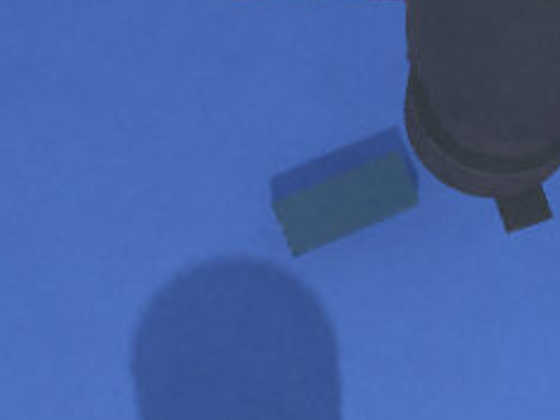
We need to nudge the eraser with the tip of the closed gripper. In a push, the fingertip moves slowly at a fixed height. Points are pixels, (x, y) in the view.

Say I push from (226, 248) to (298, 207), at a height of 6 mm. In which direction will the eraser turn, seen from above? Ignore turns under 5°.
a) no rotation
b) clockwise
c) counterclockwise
b
